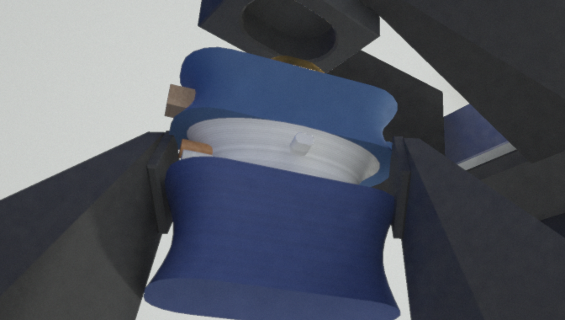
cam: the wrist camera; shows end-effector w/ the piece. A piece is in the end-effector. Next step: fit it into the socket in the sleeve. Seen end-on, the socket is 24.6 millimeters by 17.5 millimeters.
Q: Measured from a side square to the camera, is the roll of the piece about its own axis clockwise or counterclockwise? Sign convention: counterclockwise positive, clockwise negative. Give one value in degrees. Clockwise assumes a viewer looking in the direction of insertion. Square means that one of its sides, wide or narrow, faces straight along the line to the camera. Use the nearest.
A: -14
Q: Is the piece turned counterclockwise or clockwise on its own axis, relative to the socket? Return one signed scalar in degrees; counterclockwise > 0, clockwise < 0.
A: 22
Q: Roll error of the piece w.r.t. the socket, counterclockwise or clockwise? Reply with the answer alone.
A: Counterclockwise
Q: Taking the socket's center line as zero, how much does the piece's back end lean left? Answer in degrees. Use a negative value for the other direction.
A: 1
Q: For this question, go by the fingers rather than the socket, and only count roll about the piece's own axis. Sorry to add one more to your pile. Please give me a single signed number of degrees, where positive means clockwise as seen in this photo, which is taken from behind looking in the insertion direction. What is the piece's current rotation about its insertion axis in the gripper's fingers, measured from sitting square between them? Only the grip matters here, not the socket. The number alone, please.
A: 19
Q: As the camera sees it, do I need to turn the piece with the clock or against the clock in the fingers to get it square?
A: against
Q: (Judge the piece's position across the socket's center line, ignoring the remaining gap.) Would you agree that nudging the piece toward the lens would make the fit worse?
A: Yes
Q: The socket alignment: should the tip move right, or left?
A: Left
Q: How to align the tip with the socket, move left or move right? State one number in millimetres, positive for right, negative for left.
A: -1.6
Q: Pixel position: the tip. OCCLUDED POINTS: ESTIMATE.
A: (293, 69)
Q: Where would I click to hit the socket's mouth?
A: (289, 32)
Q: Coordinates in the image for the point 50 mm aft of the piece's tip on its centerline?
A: (278, 272)
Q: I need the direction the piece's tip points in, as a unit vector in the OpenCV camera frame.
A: [0.03, -0.90, 0.43]
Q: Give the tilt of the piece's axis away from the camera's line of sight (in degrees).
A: 51°
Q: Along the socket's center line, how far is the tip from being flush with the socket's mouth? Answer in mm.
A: 11.8 mm
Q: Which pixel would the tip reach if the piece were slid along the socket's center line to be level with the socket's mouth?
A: (296, 30)
